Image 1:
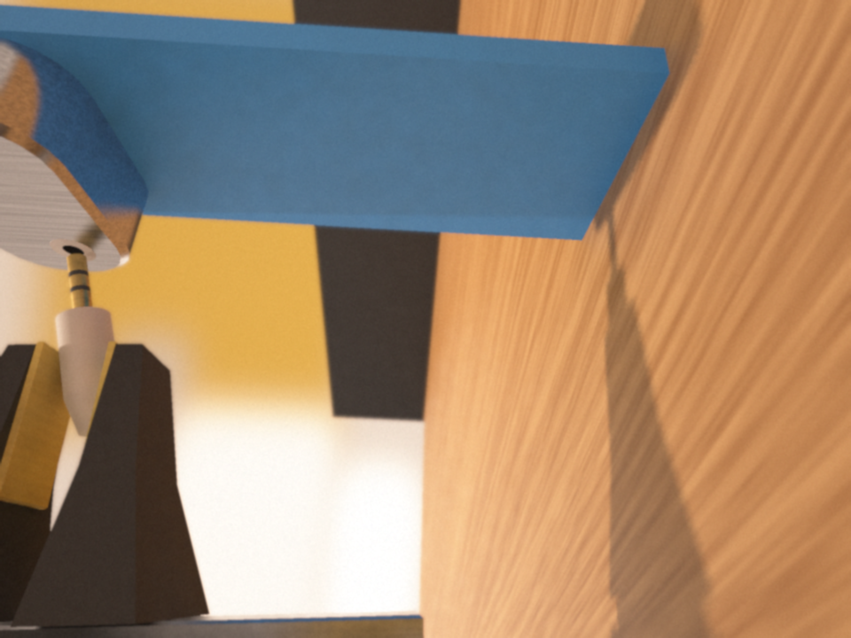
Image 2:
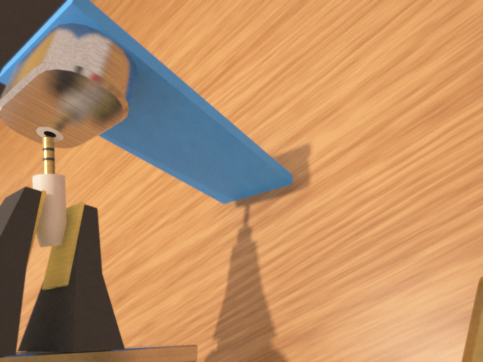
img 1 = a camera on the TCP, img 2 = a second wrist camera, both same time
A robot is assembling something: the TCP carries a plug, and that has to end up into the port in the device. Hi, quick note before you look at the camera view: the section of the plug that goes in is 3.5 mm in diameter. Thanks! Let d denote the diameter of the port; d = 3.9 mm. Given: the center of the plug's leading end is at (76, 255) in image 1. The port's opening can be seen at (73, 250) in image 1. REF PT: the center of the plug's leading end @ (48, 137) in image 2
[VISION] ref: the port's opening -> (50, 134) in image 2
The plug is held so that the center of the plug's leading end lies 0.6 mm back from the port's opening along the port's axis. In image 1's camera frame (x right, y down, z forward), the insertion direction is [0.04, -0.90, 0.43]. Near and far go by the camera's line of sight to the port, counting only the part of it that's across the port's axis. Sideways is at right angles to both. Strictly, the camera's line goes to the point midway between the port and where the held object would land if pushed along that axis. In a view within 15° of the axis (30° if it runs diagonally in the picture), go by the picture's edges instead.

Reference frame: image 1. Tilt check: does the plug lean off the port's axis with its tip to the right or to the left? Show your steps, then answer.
Tip at (76, 255)
30 mm back along its center line: (93, 394)
If it were straight, that would be at (25, 397)
The difference has a component of 62.5 px to the right
At about 6.3 px/mm, that's 62.5 / 6.3 = 9.9 mm
Its rear end leans asin(9.9 / 30) = 19° that way, so its tip points to the left
=> left

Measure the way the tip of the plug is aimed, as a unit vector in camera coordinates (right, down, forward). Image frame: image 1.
[-0.30, -0.90, 0.32]

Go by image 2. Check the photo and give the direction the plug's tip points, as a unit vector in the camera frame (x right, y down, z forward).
[-0.12, -0.98, 0.16]

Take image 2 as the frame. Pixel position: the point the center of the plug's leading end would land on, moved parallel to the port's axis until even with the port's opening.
(48, 135)

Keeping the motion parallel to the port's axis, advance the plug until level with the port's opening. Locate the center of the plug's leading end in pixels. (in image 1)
(77, 253)
